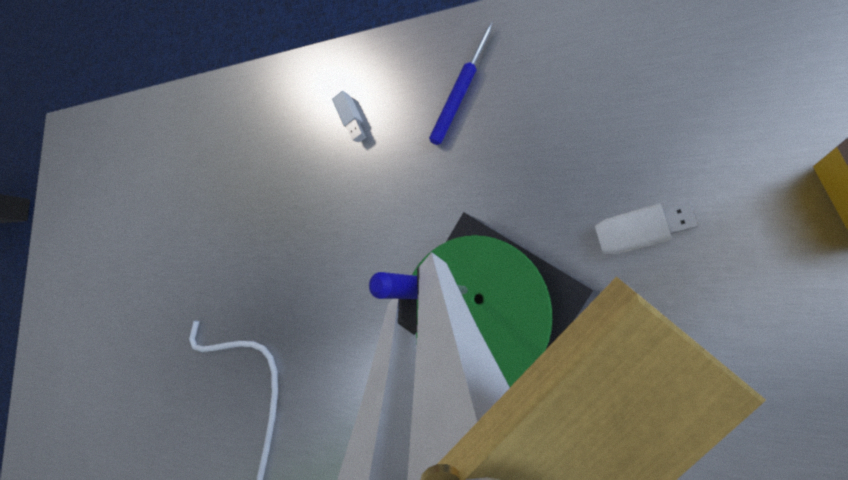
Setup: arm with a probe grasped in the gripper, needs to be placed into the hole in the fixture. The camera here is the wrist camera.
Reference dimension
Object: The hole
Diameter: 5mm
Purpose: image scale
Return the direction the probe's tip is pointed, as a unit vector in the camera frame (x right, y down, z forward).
[0.43, 0.12, 0.89]

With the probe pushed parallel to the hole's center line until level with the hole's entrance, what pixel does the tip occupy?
[469, 290]

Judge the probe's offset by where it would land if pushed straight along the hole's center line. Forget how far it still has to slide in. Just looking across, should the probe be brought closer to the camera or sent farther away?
closer

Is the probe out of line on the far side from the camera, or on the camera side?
On the far side from the camera, 4.1 mm.

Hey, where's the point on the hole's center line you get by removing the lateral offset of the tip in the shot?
[476, 299]

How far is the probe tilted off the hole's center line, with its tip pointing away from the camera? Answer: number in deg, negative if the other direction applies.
0

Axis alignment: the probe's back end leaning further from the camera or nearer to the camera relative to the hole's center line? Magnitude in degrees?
0°

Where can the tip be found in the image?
[467, 290]

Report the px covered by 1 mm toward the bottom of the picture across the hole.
2.2

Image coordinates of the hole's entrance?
[477, 299]

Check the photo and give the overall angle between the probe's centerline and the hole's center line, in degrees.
0
